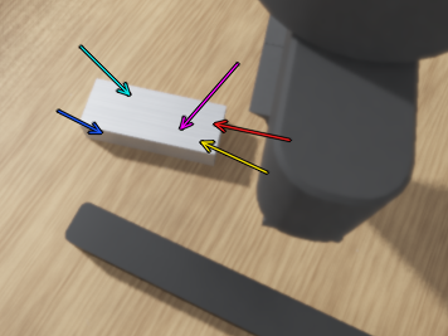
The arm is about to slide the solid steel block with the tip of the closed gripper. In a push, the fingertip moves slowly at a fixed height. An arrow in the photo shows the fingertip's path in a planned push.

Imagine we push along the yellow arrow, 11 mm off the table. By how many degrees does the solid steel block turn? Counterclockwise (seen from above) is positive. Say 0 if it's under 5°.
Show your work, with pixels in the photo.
The push goes from (266, 172) to (202, 142).
In the photo, it goes mostly left.
The center of mass is at (154, 122).
The push's line passes through the center of mass.
Pushing left, through the center of mass, slides it with almost no turn.
Answer: 0
